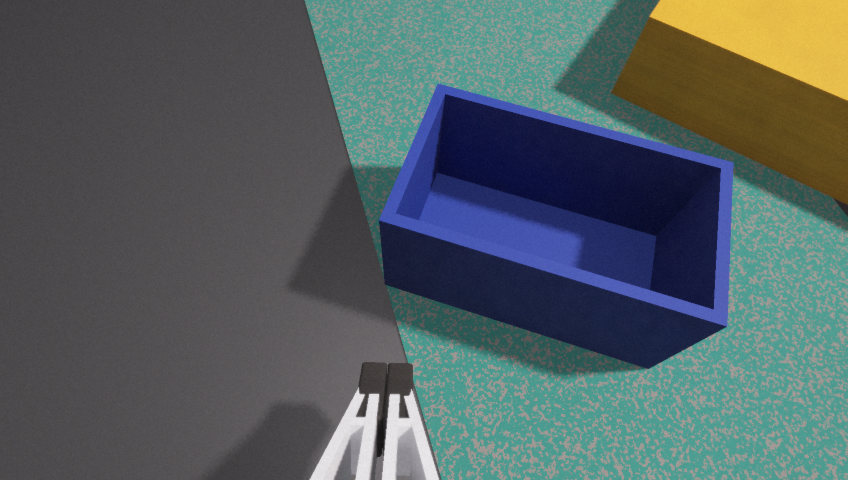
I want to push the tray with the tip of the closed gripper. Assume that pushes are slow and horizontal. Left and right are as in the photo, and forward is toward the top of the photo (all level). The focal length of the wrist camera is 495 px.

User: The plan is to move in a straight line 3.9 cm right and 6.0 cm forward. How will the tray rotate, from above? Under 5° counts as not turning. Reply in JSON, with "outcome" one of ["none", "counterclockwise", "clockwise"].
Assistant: {"outcome": "clockwise"}
